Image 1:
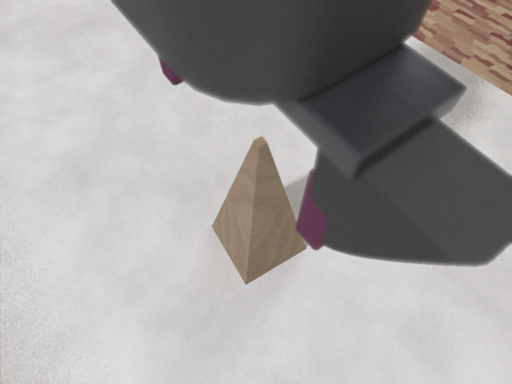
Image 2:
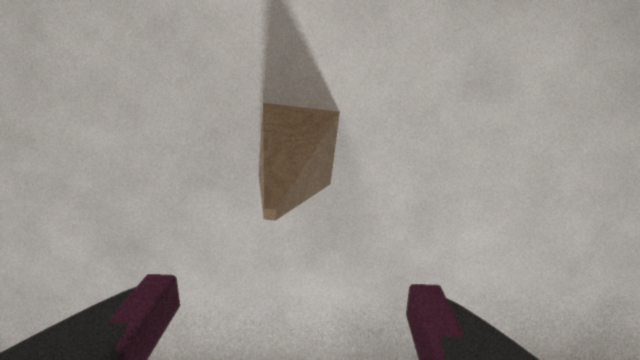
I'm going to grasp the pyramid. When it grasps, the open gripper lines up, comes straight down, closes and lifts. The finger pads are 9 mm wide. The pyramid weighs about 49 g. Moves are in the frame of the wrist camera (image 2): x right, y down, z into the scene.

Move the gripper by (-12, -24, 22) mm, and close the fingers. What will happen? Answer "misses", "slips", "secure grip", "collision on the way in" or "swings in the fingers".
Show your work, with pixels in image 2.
Open fingertips: (170, 206) and (359, 212)
Their height above the table: 99 mm
Way in: clear.
The fingers overlap it by 5 mm from their tips.
Width at the pads: 6 mm
Once gripped, the pads press on it about 10° from head-on.
Weight: about 49 g
Center of mass: (293, 156), 0 mm horizontally from the middle of where it's gripped
The pads can hold that.
Answer: secure grip

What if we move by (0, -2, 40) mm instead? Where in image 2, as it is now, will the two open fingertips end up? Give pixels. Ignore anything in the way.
(217, 256) and (383, 262)

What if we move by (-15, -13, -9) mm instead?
(112, 253) and (359, 262)

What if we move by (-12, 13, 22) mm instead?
(170, 308) and (359, 315)

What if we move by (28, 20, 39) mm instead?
(284, 310) and (452, 317)

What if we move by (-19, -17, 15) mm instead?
(142, 229) and (340, 235)

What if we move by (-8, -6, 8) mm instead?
(164, 264) and (375, 272)

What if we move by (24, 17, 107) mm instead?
(290, 264) and (404, 268)
